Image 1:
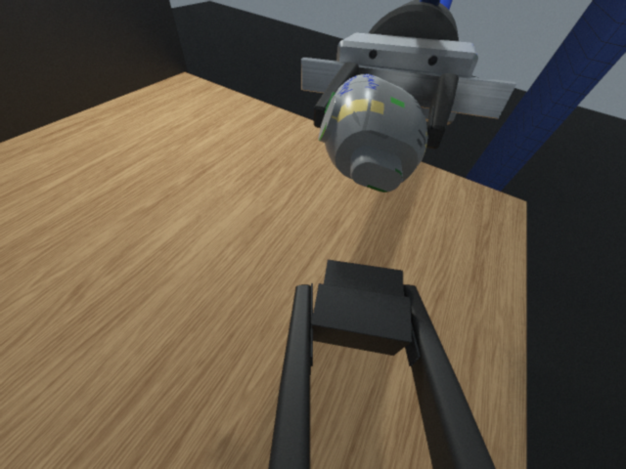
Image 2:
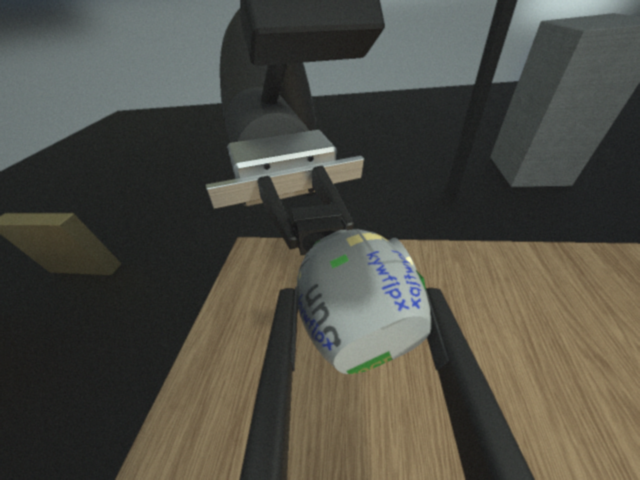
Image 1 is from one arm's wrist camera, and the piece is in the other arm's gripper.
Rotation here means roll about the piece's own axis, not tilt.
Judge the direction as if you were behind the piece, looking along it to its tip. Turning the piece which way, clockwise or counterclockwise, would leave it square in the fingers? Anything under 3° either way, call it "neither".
clockwise

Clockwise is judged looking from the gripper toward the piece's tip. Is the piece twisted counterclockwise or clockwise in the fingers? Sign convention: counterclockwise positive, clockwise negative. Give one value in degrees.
21.8

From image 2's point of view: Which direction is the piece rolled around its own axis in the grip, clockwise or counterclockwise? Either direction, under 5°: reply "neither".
counterclockwise
